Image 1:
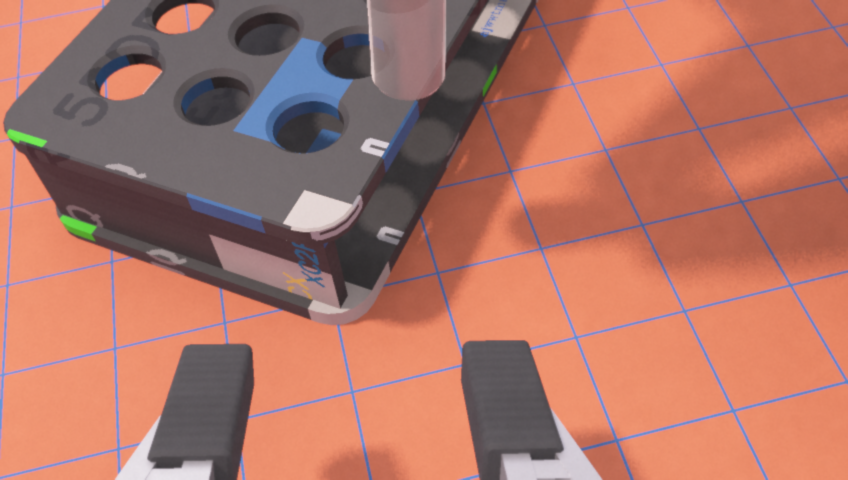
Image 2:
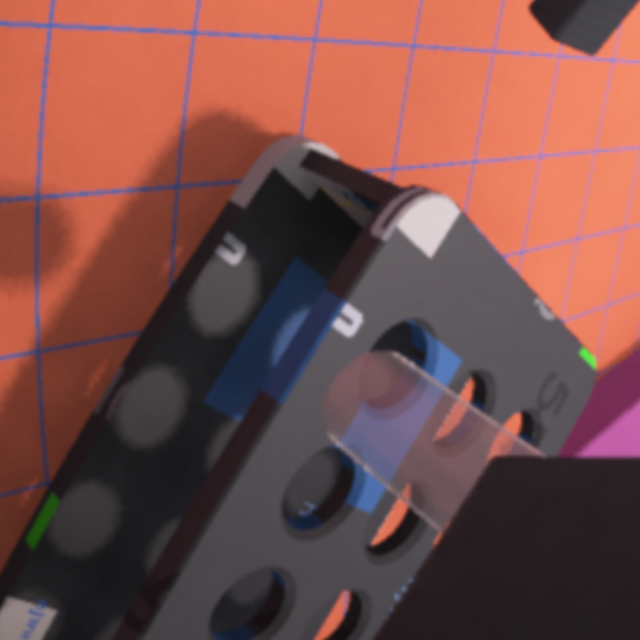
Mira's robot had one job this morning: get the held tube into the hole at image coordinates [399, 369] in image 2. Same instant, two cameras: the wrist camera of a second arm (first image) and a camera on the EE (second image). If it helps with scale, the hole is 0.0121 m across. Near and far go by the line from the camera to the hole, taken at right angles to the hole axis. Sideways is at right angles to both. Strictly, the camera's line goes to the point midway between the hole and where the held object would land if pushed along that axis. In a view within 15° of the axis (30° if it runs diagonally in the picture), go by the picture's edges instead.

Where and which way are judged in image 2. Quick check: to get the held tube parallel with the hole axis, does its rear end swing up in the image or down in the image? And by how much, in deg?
Up, 5 degrees
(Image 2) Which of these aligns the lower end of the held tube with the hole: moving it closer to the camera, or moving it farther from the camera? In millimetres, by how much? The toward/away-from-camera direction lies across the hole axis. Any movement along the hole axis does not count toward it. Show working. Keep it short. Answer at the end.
Image 2: tip at (363, 395), hole at (399, 369)
Image 1: tip at (408, 78), hole at (307, 122)
Let g be the gap along the axis, d the offset away from image 2's camera, and s the offset downward in image 2
s ≈ 4.6 mm
In image 2 it looks -1.9 mm out along the axis: 0.8 g + 0.6 d - 0.02 s = -1.9
In image 1 it looks 16.7 mm across the axis (right is positive): -0.81 d + 0.59 s = 16.7
Solving: g = 10.7 mm, d = -17.3 mm
Answer: Farther, 17.3 mm
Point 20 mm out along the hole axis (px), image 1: (284, 28)
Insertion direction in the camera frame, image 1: [0.07, 0.60, 0.80]
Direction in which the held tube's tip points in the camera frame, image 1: [0.00, 0.66, 0.75]
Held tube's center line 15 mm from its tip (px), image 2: (465, 474)
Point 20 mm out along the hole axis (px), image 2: (525, 439)
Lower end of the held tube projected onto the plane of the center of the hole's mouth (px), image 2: (298, 353)
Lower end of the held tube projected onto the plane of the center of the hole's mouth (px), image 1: (413, 127)
